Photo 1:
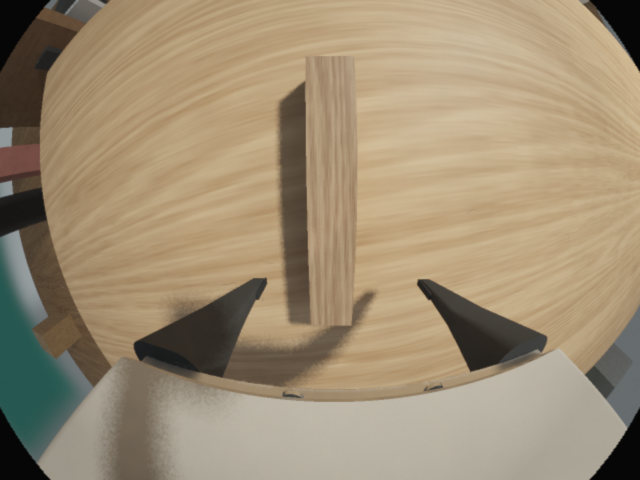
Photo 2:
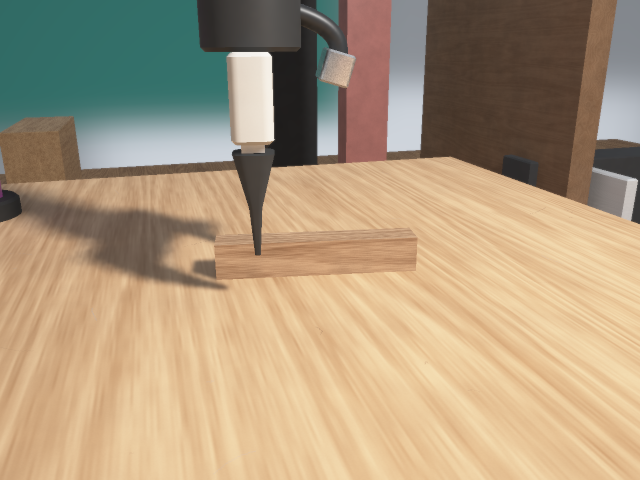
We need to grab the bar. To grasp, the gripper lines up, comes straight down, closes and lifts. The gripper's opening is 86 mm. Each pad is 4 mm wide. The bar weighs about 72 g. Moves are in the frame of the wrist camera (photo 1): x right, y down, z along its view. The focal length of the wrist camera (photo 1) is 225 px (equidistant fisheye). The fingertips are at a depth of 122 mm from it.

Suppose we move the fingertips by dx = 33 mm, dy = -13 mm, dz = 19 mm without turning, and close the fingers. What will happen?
A finger hits the bar on the way in.

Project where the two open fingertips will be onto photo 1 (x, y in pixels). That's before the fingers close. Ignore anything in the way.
(324, 255) and (447, 255)

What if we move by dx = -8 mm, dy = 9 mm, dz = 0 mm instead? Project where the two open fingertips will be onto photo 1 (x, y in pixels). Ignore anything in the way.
(254, 295) and (403, 297)

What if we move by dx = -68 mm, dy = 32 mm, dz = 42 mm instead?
(202, 305) and (304, 314)

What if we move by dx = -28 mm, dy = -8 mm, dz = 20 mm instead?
(234, 261) and (364, 264)
